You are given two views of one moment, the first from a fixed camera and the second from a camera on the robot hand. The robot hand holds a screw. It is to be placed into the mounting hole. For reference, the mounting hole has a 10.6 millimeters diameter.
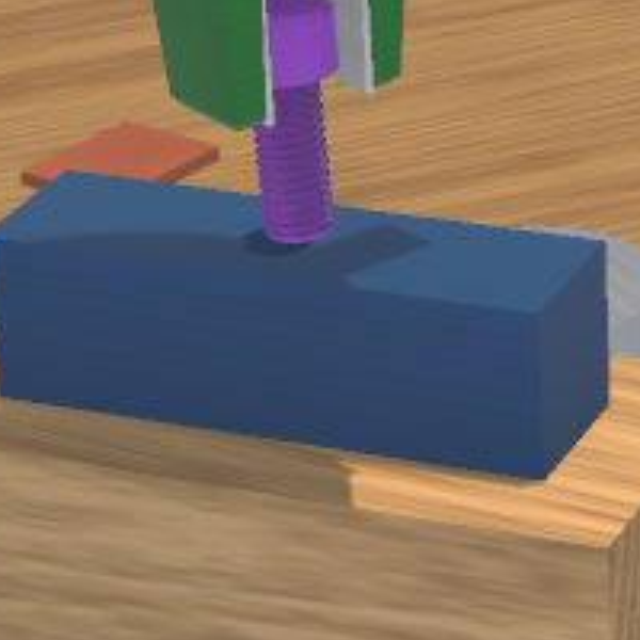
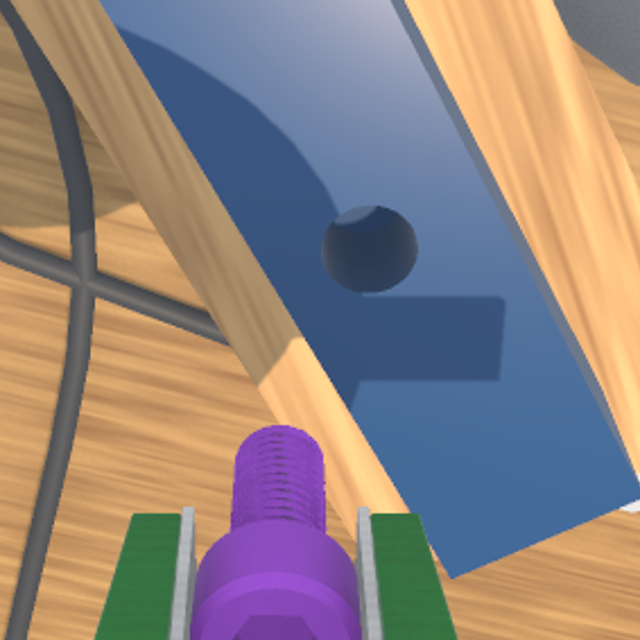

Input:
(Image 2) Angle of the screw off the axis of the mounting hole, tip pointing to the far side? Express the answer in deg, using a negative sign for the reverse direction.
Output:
+3

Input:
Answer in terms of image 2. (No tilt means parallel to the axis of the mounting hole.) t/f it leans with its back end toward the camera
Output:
true

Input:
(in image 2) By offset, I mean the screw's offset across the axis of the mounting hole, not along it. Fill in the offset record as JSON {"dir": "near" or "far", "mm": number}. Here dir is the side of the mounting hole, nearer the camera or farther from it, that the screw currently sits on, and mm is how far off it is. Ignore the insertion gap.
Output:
{"dir": "far", "mm": 19.6}

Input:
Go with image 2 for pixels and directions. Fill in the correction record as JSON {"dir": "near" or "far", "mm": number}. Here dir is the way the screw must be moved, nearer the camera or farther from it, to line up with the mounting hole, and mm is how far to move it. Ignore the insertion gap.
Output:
{"dir": "near", "mm": 19.6}

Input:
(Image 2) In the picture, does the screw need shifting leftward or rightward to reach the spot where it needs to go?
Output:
It needs shifting rightward.

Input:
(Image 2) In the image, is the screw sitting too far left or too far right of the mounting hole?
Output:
Left

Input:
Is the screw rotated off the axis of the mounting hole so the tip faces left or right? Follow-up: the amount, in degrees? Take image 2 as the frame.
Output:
right, 1°

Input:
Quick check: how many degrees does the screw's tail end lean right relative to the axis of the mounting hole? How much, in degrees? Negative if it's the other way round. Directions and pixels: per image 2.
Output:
-1
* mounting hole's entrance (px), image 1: (277, 240)
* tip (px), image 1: (300, 229)
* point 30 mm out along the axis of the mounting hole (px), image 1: (262, 44)
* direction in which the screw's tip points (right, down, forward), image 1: [0.06, 0.90, 0.43]
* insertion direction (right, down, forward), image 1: [0.02, 0.89, 0.45]
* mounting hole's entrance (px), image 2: (369, 250)
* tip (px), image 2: (279, 462)
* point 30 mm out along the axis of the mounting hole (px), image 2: (388, 388)
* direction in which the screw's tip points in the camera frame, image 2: [0.01, -0.42, 0.91]
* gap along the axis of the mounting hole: 11.1 mm
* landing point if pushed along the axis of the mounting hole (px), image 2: (279, 409)
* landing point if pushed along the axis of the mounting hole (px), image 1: (305, 303)

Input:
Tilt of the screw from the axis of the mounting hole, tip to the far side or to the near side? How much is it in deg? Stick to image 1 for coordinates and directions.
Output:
near side, 2°
